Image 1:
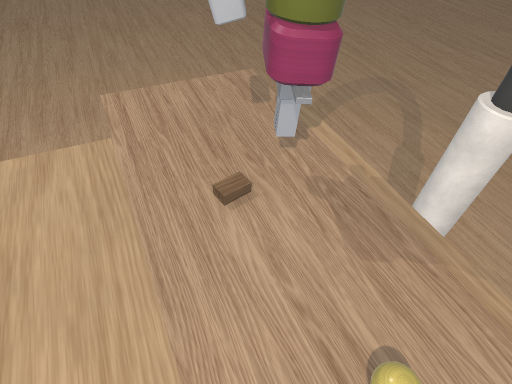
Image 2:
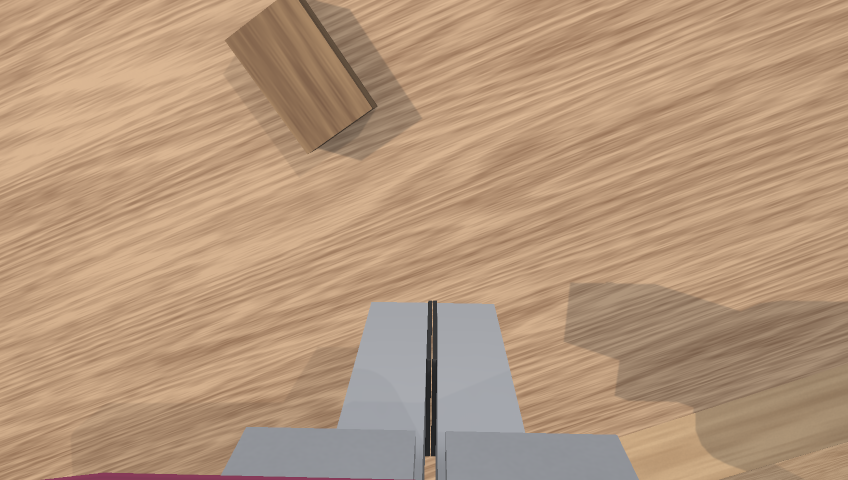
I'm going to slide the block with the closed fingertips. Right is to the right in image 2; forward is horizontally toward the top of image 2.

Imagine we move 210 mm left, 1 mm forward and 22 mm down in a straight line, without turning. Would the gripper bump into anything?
No
